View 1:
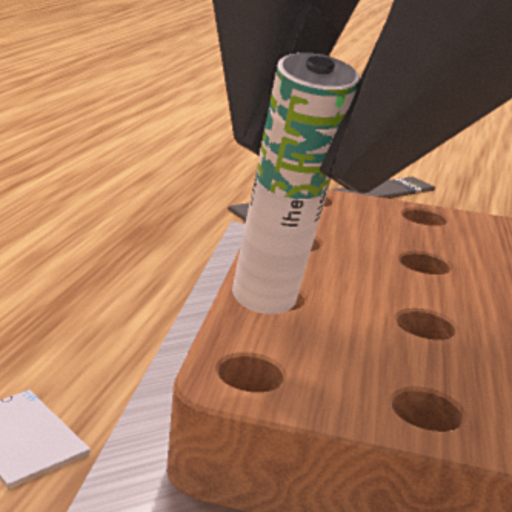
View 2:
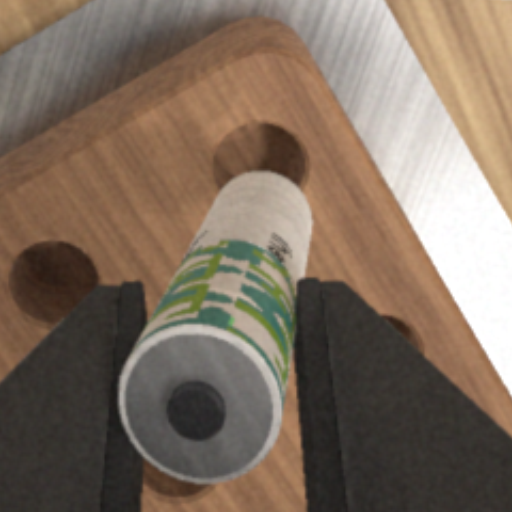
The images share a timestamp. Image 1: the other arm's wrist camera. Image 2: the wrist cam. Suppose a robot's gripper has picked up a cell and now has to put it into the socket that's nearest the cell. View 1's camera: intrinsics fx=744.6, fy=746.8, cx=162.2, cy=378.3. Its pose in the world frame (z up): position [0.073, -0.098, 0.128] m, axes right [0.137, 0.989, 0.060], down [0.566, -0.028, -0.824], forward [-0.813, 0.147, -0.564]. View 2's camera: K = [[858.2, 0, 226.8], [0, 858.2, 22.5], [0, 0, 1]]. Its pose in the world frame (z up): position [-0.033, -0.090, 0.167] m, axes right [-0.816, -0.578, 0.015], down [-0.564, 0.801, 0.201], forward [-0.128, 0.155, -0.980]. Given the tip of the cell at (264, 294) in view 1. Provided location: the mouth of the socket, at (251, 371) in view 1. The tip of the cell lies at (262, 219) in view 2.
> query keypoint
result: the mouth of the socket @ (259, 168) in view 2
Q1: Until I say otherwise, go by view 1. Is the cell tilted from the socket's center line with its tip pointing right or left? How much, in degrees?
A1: 4° left

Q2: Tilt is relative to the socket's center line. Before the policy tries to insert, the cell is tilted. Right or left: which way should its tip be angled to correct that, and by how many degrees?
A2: Right, 4 degrees

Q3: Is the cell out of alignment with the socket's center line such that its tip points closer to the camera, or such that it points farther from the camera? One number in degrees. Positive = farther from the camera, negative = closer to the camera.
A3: 11

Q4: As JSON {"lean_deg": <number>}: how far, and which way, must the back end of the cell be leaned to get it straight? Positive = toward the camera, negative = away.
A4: {"lean_deg": -11}

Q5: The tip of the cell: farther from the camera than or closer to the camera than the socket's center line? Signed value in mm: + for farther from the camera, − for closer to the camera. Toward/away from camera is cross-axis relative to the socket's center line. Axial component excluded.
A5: -0.7

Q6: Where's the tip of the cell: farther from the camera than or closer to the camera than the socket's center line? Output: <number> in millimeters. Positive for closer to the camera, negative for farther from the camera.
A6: 0.7
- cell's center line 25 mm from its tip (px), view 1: (288, 195)
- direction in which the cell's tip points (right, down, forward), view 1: [-0.09, 0.70, 0.71]
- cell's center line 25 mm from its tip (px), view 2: (238, 289)
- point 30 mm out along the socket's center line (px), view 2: (270, 251)
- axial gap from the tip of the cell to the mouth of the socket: 21.0 mm
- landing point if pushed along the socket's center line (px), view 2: (255, 165)
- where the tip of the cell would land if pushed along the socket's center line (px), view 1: (252, 373)

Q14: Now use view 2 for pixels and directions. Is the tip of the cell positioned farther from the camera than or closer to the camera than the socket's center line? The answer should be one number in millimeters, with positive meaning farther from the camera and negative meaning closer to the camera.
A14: -0.5
